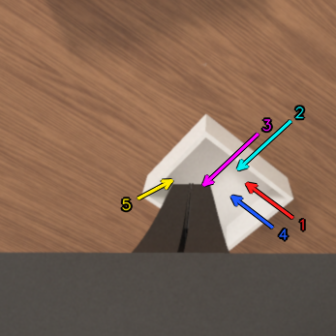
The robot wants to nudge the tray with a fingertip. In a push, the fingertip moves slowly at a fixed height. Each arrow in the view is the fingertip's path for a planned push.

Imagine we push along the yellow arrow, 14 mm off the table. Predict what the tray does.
It slides, and turns clockwise by about 20° (seen from above).
